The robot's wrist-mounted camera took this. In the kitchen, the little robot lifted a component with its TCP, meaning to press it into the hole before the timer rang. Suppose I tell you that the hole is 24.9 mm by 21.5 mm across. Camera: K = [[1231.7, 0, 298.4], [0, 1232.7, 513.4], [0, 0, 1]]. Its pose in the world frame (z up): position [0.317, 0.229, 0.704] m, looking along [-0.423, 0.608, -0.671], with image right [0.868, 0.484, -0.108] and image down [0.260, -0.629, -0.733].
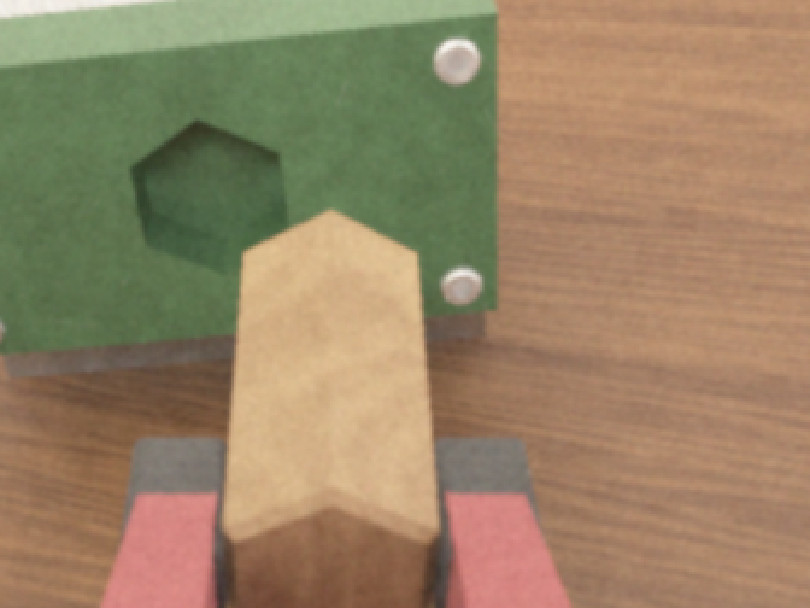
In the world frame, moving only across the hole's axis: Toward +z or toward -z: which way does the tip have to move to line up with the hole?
-z
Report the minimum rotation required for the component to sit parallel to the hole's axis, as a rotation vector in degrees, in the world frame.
[-4, -2, 1]
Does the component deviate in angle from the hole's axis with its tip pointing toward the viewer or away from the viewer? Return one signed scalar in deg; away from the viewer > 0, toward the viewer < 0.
-5
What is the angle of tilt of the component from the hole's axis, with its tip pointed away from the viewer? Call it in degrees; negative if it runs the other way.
-5
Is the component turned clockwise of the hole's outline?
Yes.
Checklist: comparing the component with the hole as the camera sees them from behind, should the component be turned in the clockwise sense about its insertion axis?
No
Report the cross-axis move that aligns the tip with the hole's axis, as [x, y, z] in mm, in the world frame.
[-14.8, -8.2, -3.4]
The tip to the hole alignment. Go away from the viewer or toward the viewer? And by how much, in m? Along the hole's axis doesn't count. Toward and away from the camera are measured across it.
0.0061 m away
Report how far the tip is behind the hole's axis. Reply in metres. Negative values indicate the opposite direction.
-0.0061
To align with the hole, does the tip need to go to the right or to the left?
Left
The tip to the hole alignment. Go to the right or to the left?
Left
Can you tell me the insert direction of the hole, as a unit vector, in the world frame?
[-0.49, 0.87, 0.00]
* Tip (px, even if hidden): [329, 287]
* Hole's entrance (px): [210, 200]
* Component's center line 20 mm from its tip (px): [329, 396]
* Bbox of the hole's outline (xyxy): [131, 123, 288, 271]
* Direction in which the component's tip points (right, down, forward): [0.02, -0.73, 0.68]
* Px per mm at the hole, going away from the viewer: 6.3
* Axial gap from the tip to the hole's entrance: 0.0315 m
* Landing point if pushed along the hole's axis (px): [325, 167]
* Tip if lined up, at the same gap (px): [197, 323]
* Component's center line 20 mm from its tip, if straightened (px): [332, 385]
